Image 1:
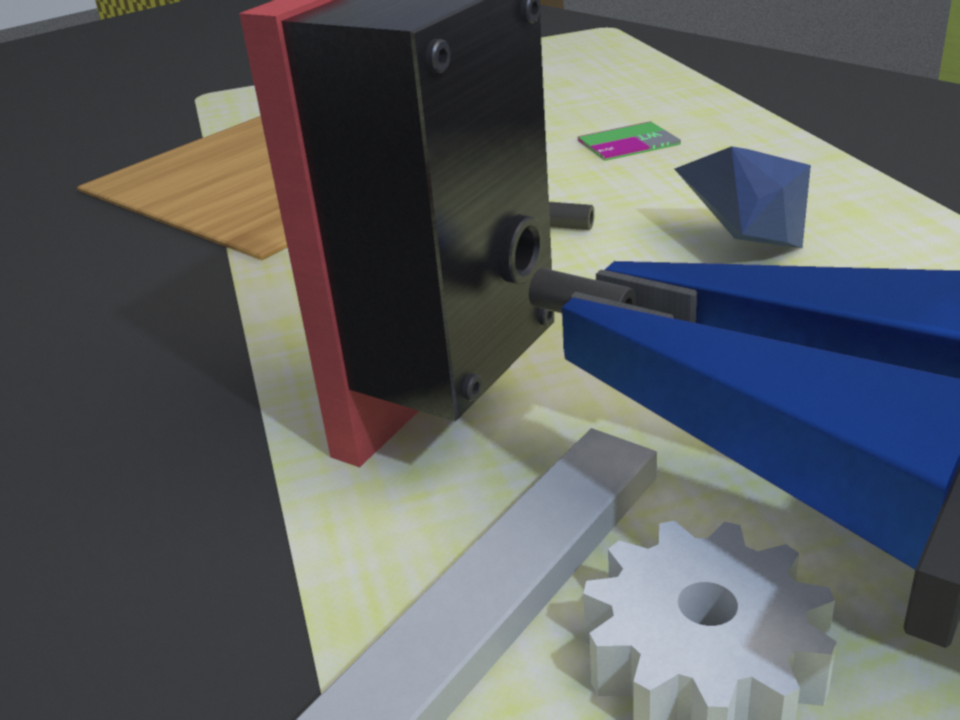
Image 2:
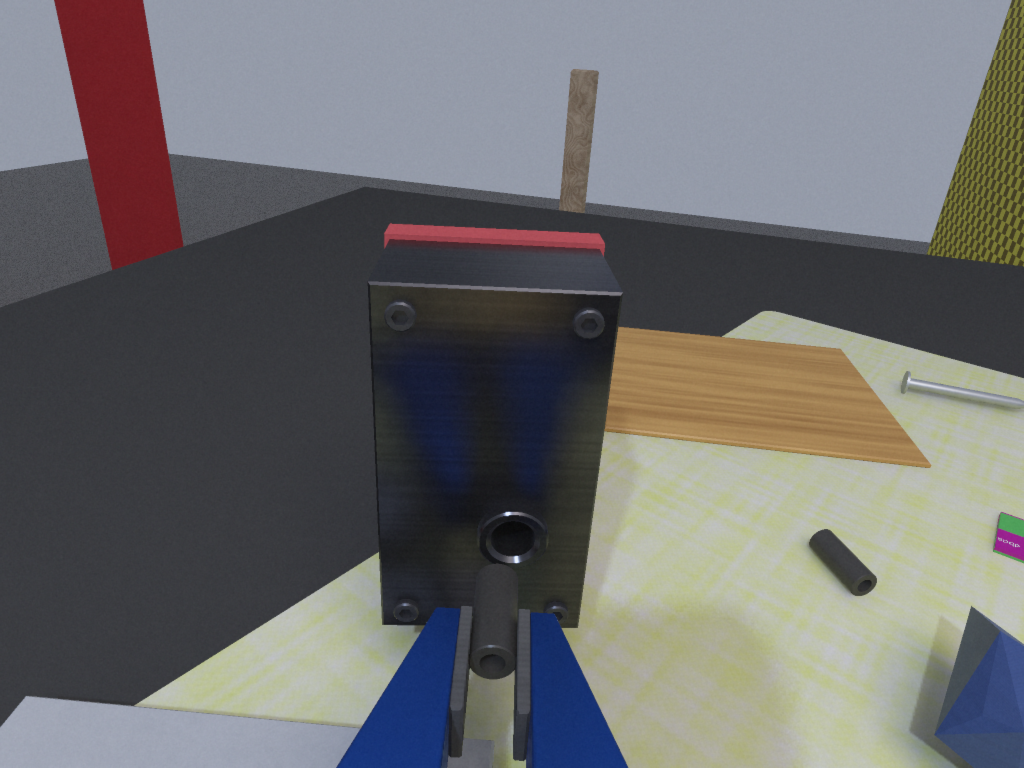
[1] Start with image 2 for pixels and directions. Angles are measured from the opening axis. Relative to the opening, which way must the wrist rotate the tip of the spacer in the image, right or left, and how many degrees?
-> Left, 3 degrees

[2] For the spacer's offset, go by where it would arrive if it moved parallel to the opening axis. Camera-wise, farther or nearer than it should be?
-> Farther

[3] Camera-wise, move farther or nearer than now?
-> Nearer

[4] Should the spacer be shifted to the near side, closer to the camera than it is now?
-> Yes

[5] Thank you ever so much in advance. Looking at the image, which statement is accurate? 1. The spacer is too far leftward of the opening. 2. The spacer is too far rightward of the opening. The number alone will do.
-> 1
